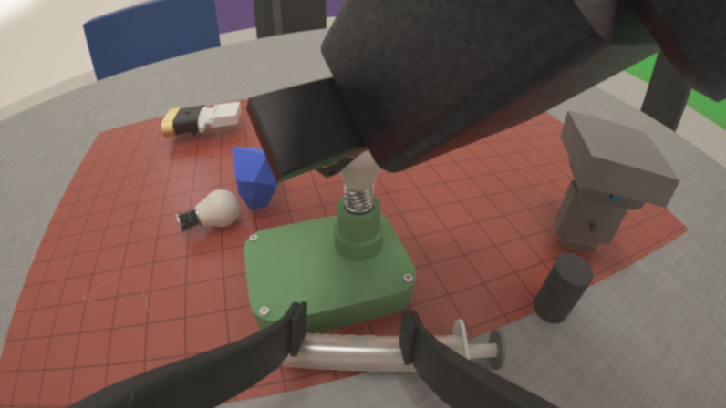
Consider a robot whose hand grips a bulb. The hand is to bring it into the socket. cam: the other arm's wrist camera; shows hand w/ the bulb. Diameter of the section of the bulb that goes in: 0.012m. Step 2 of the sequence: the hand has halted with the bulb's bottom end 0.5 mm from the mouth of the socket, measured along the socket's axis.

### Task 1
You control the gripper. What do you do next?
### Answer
It's lined up and straight, so slide it straight in.
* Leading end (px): (358, 204)
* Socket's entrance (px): (358, 205)
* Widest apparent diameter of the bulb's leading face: 28 px
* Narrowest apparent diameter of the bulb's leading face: 17 px
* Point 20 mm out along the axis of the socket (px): (359, 165)
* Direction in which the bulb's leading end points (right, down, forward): [0.01, 0.76, 0.65]
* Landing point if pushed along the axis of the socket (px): (358, 205)
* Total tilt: 0°
